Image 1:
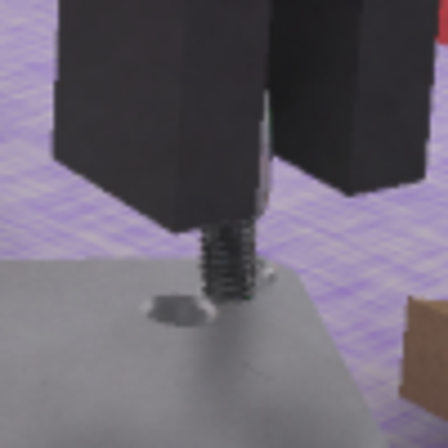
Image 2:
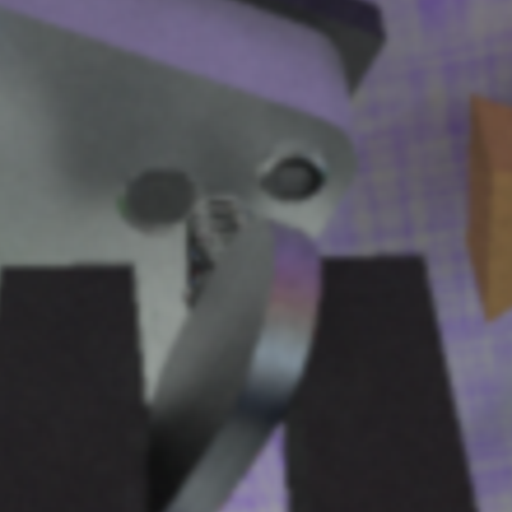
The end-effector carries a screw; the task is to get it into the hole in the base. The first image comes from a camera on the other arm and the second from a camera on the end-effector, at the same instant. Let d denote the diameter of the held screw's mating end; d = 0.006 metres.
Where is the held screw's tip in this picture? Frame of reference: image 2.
(220, 221)
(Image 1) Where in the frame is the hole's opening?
(179, 310)
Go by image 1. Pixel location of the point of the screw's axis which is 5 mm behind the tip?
(228, 248)
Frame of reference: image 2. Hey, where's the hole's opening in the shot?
(161, 202)
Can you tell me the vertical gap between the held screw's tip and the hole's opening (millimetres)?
1.2
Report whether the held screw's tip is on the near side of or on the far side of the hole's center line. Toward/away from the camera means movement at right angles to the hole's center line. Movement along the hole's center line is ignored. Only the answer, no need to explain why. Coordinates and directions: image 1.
far side
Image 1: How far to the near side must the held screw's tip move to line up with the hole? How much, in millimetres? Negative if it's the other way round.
2.0
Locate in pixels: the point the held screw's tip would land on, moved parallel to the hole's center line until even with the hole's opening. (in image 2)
(220, 212)
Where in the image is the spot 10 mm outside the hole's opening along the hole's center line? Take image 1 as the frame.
(184, 219)
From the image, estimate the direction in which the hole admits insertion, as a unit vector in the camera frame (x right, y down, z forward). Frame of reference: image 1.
[-0.04, 0.96, 0.29]
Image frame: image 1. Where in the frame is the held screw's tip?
(227, 294)
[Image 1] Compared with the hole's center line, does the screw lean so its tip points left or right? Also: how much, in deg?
3° right
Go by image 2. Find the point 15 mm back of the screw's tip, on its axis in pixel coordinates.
(221, 340)
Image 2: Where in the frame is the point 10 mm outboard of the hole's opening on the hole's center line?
(160, 283)
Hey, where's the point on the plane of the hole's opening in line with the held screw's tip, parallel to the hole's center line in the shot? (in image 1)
(227, 305)
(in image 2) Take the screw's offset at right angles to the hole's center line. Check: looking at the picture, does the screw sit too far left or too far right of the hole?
Too far right
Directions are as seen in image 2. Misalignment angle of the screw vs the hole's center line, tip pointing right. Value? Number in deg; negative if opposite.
1
